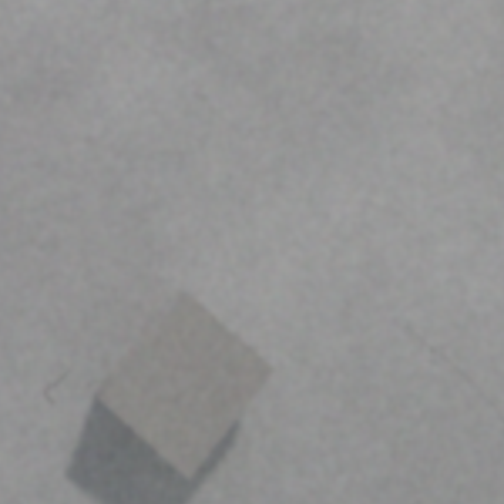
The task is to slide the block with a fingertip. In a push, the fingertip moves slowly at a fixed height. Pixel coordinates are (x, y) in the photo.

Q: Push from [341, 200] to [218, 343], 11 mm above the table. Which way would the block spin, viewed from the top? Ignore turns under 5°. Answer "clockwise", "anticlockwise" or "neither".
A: neither
